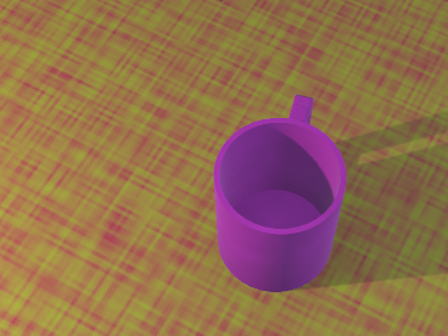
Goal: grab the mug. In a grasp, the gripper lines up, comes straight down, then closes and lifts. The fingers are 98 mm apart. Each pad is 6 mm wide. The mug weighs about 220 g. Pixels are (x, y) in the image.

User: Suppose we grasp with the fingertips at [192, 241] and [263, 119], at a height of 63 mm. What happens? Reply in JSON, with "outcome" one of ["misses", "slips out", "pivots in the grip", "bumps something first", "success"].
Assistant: {"outcome": "slips out"}
